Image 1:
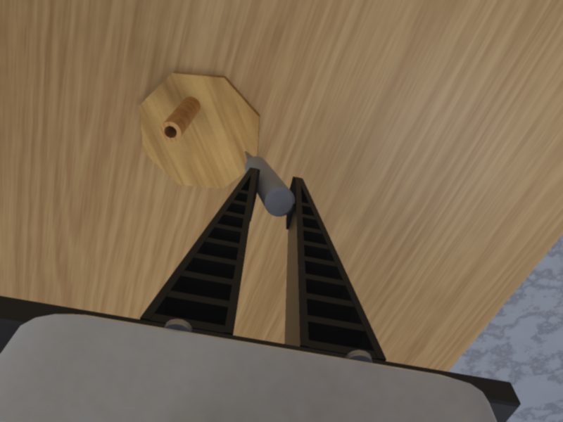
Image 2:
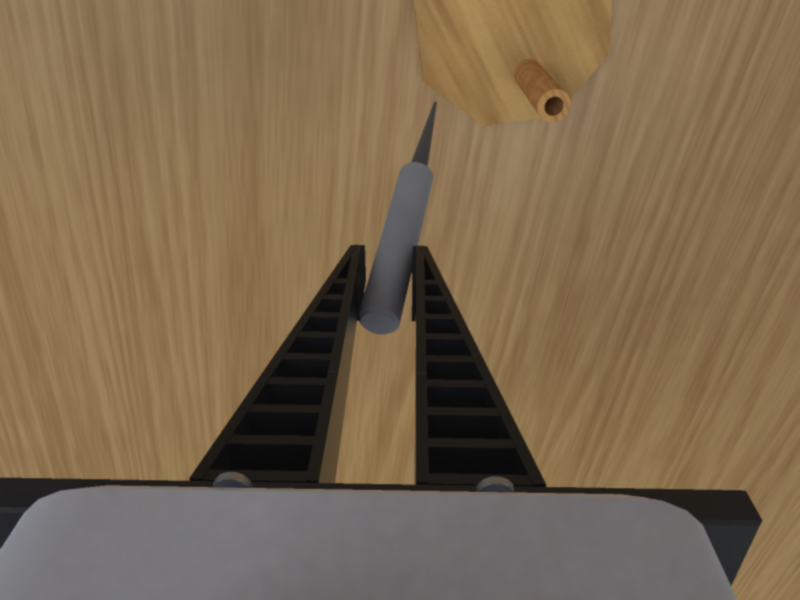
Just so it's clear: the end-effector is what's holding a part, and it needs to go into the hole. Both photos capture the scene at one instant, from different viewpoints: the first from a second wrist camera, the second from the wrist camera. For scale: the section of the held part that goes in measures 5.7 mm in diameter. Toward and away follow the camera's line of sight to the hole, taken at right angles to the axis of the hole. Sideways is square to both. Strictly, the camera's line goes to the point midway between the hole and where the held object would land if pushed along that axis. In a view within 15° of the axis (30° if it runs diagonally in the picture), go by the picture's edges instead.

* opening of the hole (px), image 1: (170,132)
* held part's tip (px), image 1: (245,152)
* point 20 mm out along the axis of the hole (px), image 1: (158,147)
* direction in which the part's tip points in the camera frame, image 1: [-0.20, -0.30, 0.93]
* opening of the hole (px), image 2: (553,106)
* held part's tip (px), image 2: (435,103)
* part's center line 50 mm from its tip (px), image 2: (409,201)
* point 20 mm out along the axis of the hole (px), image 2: (568,125)
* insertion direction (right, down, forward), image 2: [-0.03, -0.55, 0.84]
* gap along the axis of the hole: 0.3 mm
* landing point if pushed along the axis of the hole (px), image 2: (435,102)
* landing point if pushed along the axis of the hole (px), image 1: (245,151)
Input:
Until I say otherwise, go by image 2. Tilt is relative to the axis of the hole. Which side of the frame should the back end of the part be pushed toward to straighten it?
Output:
Right
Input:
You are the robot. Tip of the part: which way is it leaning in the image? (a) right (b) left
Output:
a
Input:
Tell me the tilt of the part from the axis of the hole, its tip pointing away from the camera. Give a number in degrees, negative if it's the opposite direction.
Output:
-8
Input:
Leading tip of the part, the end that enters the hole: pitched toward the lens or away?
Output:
Toward the lens
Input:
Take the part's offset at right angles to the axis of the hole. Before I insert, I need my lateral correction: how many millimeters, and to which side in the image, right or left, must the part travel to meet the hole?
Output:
32.9 mm, right
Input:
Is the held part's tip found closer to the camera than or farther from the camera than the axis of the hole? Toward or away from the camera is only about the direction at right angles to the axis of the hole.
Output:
closer
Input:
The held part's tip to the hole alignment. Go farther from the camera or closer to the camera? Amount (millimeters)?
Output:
farther, 21.5 mm
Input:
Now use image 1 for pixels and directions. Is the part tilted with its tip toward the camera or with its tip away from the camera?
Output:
It's tilted 19° with its tip away from the camera.
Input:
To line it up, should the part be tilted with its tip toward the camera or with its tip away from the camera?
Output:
Tilt it 19° with its tip toward the camera.
